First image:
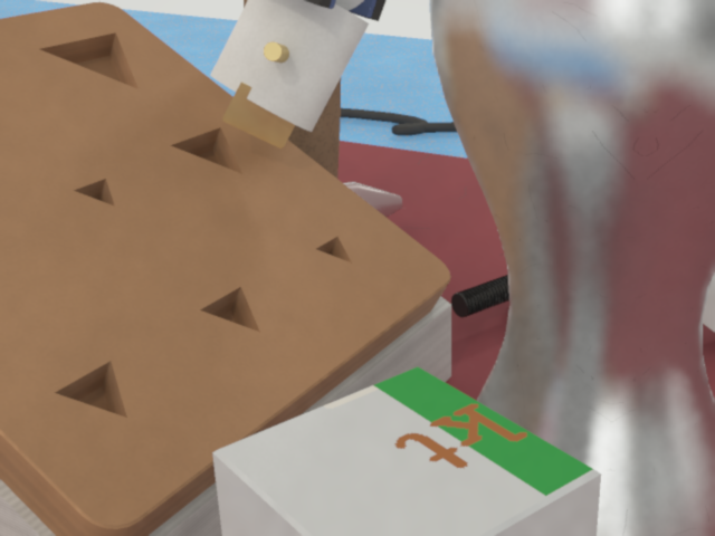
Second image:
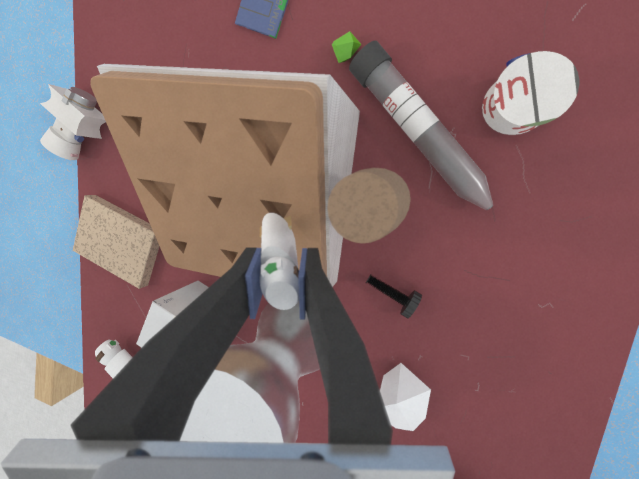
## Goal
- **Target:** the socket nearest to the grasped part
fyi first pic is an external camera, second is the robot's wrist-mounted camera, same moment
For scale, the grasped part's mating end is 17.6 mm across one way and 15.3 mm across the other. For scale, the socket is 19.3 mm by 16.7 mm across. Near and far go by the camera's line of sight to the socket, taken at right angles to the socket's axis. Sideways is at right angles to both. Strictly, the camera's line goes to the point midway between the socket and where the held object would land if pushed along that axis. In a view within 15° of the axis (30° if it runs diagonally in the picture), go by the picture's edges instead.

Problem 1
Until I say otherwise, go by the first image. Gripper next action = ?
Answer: Swing the grasped part's back end 7 deg left and 24 deg to the near side, pivoting on its tip. Twist it 17 deg clockwise, as seen from its back end. Shift the grasped part 6.8 mm left and 0.9 mm to the near side. Then guide it straight in.
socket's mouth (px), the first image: (211, 148)
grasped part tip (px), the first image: (247, 129)
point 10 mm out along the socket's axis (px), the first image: (222, 117)
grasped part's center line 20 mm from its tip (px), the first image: (284, 58)
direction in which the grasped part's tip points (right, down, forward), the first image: [-0.48, 0.85, 0.20]
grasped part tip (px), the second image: (278, 228)
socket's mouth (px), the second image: (276, 210)
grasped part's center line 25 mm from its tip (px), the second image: (280, 254)
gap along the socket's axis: 8.7 mm
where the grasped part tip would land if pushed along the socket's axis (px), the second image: (284, 219)
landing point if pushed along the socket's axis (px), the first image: (237, 156)
